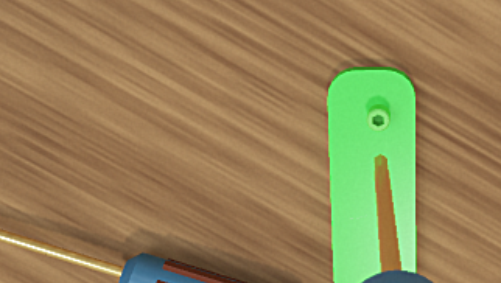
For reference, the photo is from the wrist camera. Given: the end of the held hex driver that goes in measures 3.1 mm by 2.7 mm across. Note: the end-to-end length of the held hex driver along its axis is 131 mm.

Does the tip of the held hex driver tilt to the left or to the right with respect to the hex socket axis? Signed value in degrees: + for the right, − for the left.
-2.7

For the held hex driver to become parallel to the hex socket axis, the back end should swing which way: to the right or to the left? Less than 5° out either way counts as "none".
none

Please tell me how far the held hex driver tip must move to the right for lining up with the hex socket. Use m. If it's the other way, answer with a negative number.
-0.0016

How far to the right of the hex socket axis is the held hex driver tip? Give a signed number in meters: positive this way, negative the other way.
0.0016

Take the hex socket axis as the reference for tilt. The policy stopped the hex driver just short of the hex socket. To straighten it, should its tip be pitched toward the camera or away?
Its tip should be pitched toward the camera.

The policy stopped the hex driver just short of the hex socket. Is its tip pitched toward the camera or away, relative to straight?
Its tip is pitched away from the camera.

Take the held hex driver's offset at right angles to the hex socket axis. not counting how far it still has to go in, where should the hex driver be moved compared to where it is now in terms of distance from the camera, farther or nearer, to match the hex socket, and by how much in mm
farther, 4.5 mm

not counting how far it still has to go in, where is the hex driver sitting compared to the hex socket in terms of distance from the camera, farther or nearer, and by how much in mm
nearer, 4.5 mm

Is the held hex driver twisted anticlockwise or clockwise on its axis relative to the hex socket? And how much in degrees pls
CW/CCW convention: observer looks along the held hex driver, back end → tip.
Can't tell exactly from this view: probably between 28.0° clockwise and 4.0° anticlockwise. I'd look again from closer, or from another side.
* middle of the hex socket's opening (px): (378, 120)
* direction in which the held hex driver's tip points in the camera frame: [-0.06, -0.21, 0.98]
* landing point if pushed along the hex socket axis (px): (386, 104)
